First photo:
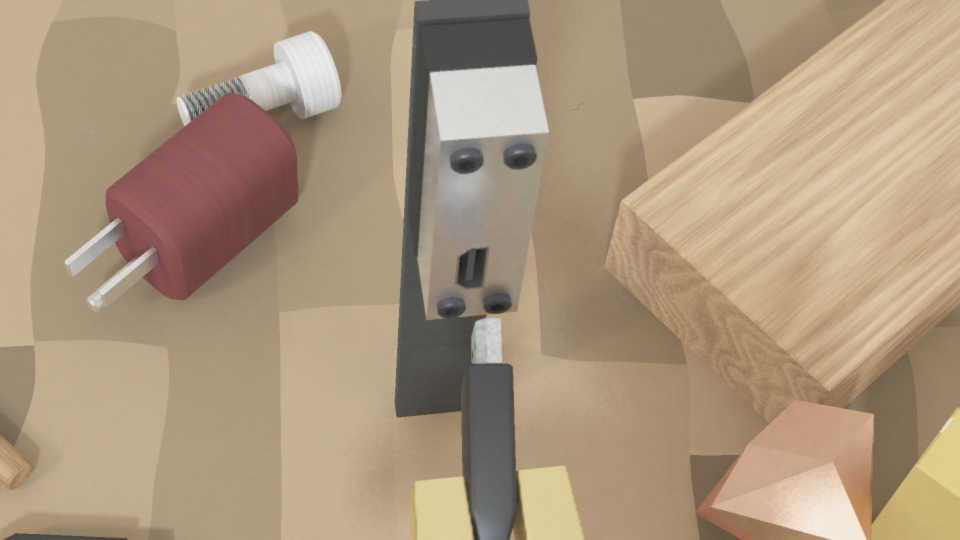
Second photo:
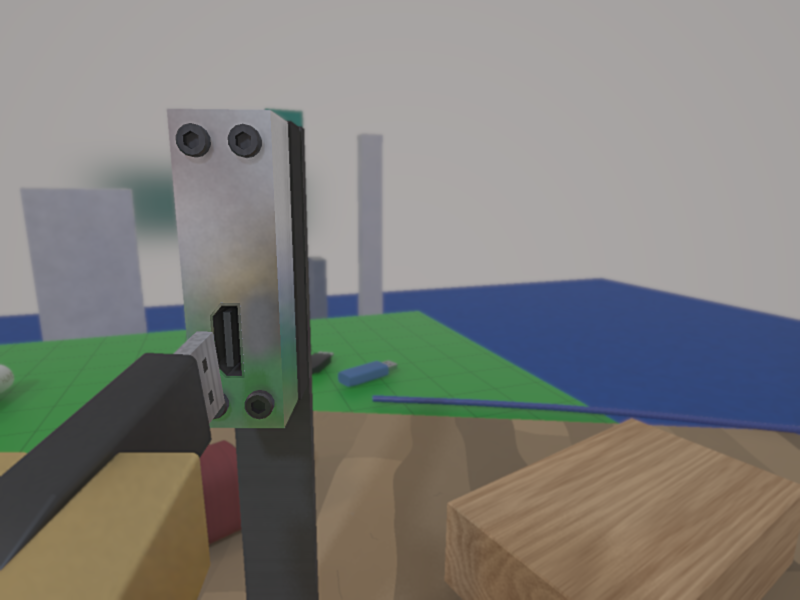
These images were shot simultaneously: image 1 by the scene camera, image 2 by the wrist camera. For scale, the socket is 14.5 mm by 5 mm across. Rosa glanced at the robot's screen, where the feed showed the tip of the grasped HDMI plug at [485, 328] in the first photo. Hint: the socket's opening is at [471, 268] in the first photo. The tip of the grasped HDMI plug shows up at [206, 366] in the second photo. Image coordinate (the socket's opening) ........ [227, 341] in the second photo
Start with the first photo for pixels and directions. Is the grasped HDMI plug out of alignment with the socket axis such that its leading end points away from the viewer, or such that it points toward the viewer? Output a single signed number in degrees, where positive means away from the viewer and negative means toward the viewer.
-10
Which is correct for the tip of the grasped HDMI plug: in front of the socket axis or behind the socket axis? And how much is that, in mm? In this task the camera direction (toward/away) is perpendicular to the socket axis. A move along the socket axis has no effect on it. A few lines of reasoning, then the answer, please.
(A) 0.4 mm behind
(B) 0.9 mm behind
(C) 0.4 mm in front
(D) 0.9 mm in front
The first photo: leading end at [485, 328], socket at [471, 268]
The second photo: leading end at [206, 366], socket at [227, 341]
Let g be the gap along the axis, d the offset away from the first photo's camera, and s the offset to the right in the first photo
s ≈ 0.7 mm
In the first photo it looks 11.5 mm out along the axis: 0.87 g + 0.5 d = 11.5
In the second photo it looks 1.1 mm across the axis (down is positive): 0.84 d + 0.54 s = 1.1
Solving: g = 12.7 mm, d = 0.9 mm
So: B
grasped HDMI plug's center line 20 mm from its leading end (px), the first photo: [487, 432]
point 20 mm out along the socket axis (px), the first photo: [486, 361]
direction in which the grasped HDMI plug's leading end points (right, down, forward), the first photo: [-0.02, -0.94, 0.33]
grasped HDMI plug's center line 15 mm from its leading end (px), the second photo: [158, 422]
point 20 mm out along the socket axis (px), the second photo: [183, 378]
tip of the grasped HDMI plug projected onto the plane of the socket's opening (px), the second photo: [231, 344]
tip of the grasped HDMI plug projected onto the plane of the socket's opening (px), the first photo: [475, 270]
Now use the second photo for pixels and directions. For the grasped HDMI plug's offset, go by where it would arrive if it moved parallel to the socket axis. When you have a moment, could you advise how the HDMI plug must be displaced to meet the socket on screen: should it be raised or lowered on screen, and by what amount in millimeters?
Raised, 0.7 mm
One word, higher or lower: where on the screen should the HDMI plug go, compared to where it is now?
higher
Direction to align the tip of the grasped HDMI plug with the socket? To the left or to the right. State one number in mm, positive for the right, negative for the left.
-0.8
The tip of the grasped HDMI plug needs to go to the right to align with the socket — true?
no
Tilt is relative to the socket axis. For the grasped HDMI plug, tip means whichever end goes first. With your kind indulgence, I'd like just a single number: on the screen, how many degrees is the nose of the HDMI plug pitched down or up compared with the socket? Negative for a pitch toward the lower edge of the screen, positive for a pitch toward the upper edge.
+11°
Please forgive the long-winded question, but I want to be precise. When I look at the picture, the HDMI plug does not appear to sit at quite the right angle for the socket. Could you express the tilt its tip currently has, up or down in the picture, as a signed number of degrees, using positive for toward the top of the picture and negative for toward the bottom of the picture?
+11°
